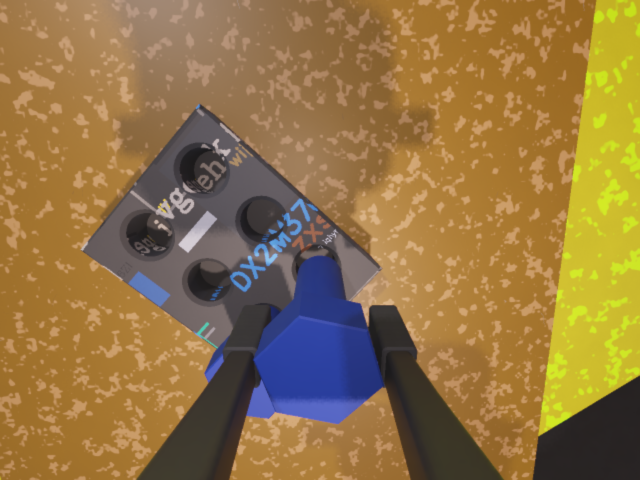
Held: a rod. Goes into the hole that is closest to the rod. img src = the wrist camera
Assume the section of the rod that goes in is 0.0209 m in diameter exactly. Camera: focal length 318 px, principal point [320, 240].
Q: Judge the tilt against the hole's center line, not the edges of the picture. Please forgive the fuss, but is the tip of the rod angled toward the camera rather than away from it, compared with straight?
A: Yes
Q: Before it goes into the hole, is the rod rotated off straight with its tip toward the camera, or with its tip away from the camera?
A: It's rotated with its tip toward the camera.
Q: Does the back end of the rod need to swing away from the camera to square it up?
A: No
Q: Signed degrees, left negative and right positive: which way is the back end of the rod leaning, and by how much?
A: -5.1°
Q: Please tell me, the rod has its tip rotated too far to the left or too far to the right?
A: Too far to the right.
